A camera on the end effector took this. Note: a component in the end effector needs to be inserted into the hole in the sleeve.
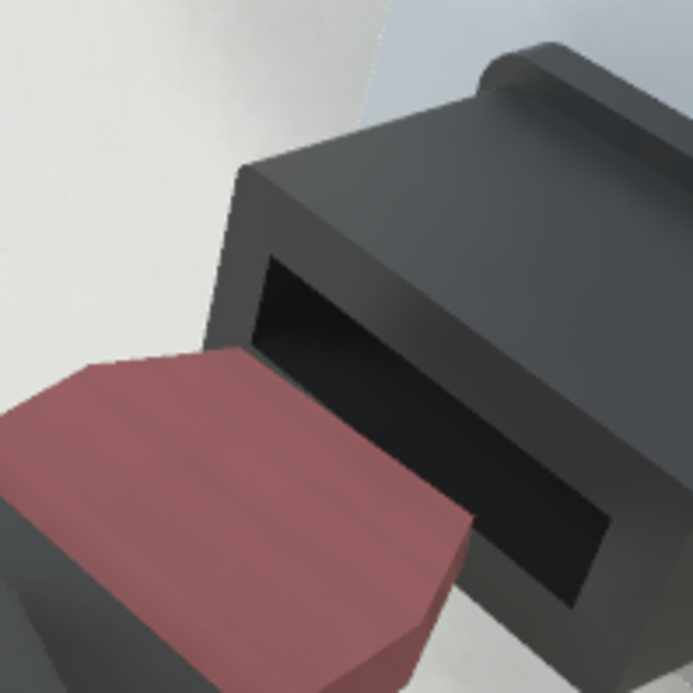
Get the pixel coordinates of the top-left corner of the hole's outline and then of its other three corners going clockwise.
(270, 254), (612, 518), (572, 610), (250, 344)

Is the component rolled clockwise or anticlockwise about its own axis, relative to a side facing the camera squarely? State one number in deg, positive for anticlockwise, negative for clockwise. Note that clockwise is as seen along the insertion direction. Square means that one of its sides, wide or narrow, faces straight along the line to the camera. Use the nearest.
35

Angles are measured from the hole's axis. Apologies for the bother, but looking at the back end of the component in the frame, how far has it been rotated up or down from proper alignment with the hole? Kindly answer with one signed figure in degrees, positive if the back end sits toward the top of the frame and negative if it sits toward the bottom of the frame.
-9°

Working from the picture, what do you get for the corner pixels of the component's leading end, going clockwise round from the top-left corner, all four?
(238, 347), (473, 517), (464, 561), (235, 391)

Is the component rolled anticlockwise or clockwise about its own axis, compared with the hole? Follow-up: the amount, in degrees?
0°

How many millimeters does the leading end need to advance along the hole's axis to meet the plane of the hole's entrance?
5 mm

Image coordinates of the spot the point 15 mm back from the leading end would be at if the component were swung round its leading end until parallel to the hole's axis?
(143, 528)

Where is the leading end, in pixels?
(347, 450)

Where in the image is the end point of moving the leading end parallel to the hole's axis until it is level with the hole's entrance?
(414, 424)

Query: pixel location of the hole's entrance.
(413, 422)

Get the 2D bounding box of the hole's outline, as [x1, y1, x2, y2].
[250, 254, 612, 610]

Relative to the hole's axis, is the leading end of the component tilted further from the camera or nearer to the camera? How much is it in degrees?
4° nearer

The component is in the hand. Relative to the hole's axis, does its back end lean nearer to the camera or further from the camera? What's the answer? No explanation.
Further

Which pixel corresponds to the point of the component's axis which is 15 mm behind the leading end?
(151, 570)

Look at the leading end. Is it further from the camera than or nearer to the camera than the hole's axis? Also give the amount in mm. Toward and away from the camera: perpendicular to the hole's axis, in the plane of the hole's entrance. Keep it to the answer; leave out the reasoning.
0 mm
